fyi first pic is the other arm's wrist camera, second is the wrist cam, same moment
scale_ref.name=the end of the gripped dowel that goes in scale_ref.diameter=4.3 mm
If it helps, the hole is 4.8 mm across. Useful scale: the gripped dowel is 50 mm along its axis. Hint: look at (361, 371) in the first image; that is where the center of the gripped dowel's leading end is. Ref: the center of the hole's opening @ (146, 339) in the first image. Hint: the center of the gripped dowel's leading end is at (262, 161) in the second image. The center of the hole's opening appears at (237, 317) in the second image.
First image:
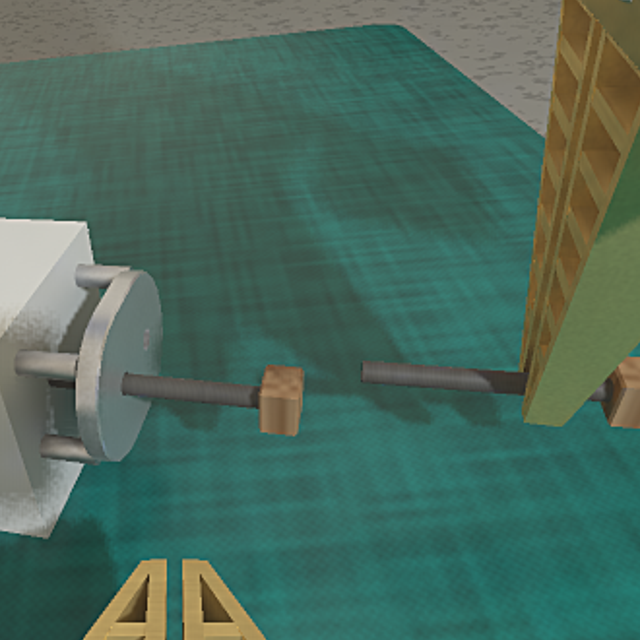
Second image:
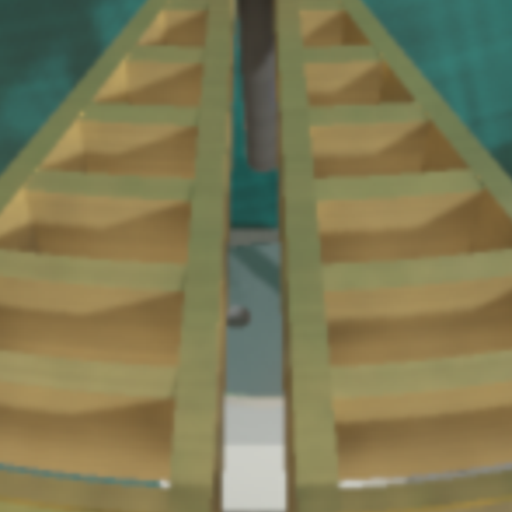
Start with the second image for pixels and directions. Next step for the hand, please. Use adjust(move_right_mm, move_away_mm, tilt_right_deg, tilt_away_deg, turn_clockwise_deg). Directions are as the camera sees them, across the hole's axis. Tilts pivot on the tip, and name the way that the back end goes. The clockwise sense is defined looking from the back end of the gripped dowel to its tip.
adjust(-4.1, -0.2, 2, -1, 0)
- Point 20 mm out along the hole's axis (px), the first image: (238, 347)
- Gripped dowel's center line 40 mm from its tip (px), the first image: (589, 388)
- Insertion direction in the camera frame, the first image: [-0.96, -0.09, 0.25]
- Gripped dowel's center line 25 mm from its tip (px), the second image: (256, 25)
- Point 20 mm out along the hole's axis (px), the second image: (235, 258)
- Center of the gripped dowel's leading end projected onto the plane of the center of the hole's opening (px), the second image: (261, 316)
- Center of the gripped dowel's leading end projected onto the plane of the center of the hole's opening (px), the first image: (141, 351)
